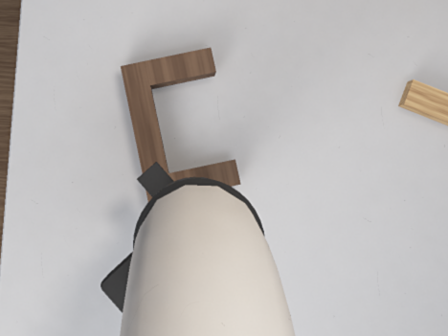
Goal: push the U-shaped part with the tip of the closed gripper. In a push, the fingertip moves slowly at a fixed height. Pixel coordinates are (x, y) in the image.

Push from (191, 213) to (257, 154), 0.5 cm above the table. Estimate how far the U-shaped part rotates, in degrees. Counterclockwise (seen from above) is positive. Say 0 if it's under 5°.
20
